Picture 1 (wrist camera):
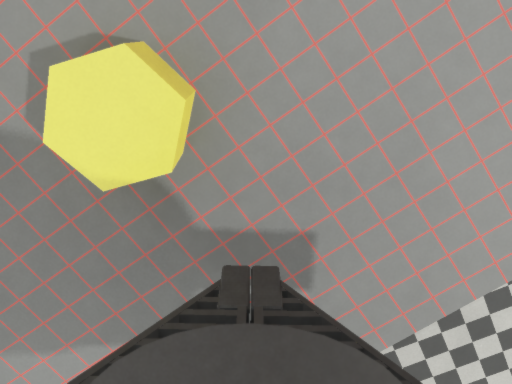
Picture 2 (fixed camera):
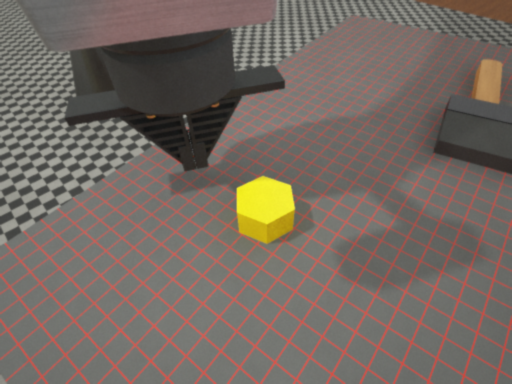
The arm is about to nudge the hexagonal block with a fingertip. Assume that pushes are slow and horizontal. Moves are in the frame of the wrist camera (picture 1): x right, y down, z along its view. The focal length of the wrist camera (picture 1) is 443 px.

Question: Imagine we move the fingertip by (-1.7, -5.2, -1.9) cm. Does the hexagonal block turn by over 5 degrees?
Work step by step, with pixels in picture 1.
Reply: The push goes from (250, 291) to (185, 108).
In picture 1, it goes mostly up.
The center of mass is at (123, 114). Projected to the push's height, it's at (118, 118).
The push's line passes right of the center of mass.
Pushing up, right of the center of mass, turns it counterclockwise.
Answer: Yes.

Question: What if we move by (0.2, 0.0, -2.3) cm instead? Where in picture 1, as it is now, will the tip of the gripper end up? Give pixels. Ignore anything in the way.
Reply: (257, 312)

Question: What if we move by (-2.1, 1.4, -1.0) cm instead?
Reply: (174, 349)

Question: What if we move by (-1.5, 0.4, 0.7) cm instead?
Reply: (204, 298)

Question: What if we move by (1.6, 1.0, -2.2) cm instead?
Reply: (310, 350)

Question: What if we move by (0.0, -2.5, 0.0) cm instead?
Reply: (250, 210)

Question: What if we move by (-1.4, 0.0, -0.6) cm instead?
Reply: (201, 296)
